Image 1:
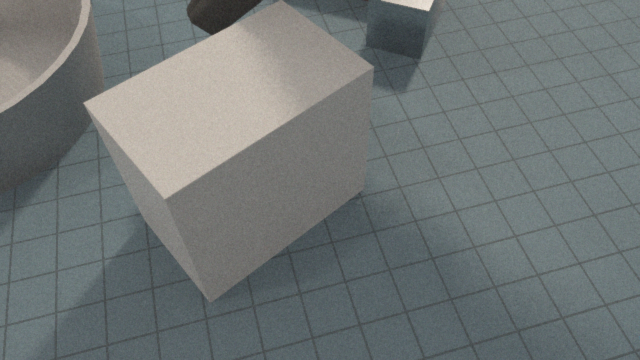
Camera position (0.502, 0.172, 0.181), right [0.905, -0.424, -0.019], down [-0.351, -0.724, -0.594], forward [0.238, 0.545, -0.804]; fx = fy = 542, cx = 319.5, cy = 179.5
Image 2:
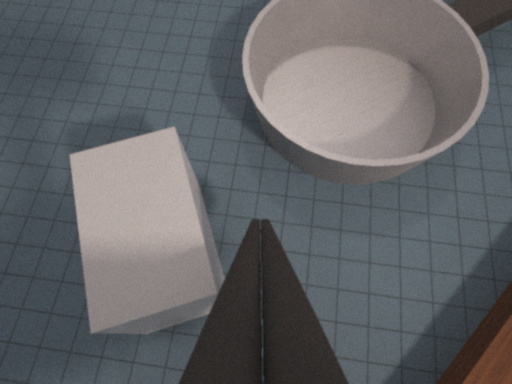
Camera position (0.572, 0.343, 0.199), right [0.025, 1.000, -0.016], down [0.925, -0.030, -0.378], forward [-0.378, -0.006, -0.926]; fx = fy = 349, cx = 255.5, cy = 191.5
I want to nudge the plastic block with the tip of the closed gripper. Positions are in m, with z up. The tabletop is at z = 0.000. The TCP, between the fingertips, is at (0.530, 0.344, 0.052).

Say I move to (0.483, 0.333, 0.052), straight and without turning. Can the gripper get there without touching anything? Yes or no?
Yes

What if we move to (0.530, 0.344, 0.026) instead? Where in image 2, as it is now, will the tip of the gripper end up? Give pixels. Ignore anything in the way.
(260, 244)

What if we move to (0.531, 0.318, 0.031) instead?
(208, 245)

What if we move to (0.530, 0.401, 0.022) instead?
(372, 243)

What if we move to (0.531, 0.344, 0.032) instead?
(260, 242)

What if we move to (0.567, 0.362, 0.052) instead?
(308, 319)

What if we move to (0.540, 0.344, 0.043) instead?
(261, 258)
